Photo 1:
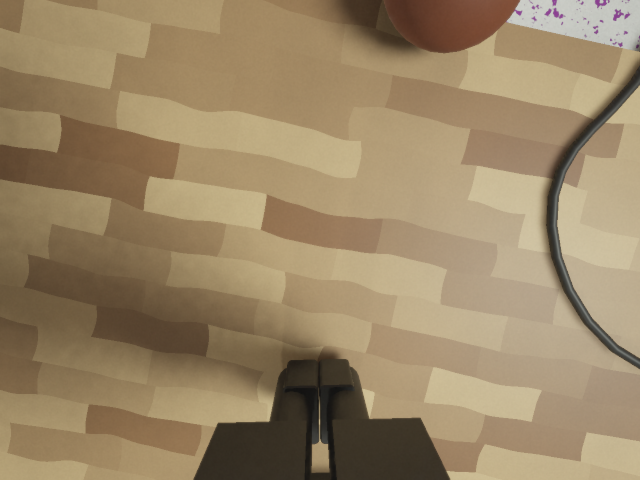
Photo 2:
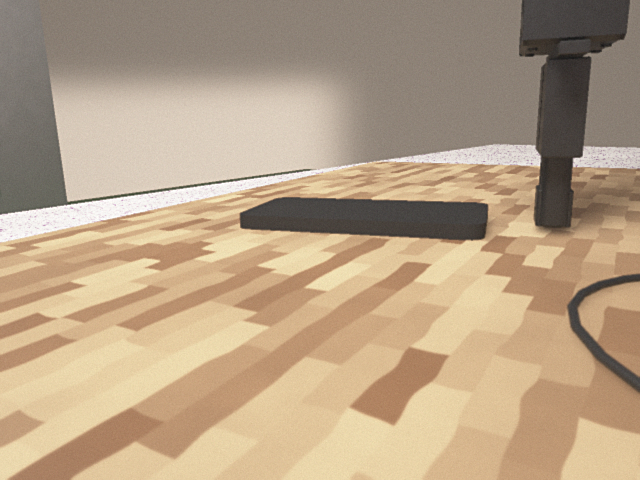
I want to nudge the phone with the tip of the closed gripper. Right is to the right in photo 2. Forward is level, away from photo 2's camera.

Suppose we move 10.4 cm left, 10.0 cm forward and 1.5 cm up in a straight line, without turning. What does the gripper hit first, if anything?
The phone
